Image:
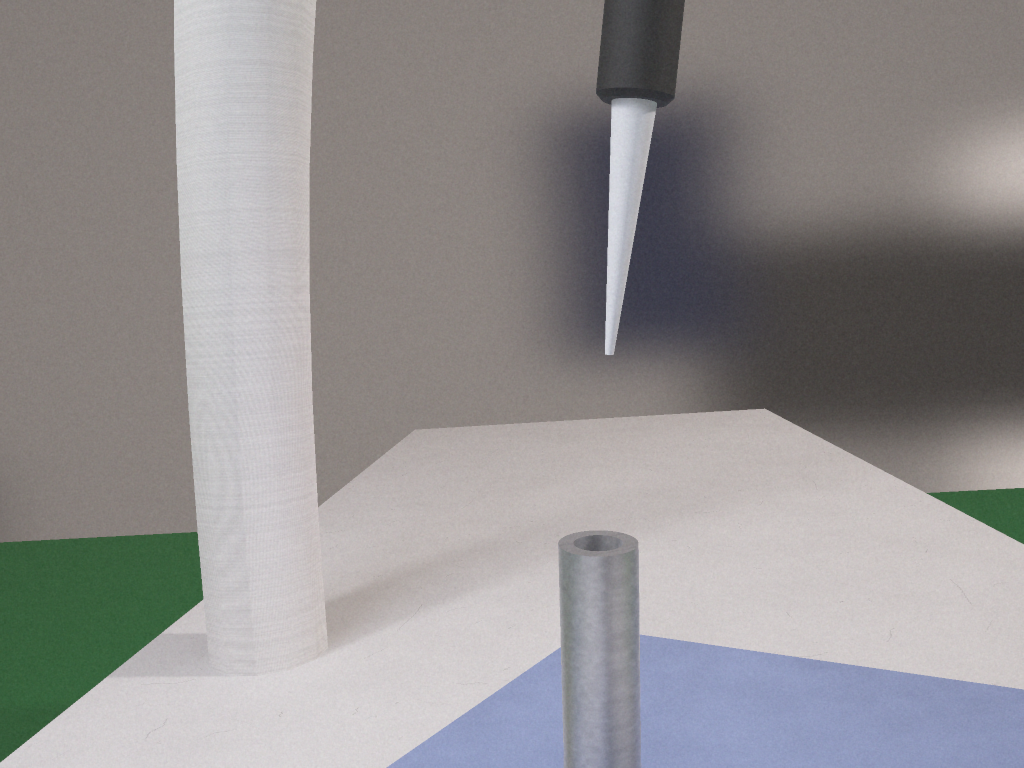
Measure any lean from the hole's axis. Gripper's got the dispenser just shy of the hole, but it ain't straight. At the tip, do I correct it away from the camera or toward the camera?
Away
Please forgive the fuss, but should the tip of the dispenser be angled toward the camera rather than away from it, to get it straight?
No
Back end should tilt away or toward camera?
toward
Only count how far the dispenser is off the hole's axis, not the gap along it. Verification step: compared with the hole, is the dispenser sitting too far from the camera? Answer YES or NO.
NO
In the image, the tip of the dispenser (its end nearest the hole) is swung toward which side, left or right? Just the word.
left
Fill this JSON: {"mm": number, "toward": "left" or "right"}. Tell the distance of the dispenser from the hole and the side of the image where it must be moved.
{"mm": 2.4, "toward": "left"}
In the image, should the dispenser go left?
Yes
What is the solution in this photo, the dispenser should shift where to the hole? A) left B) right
A
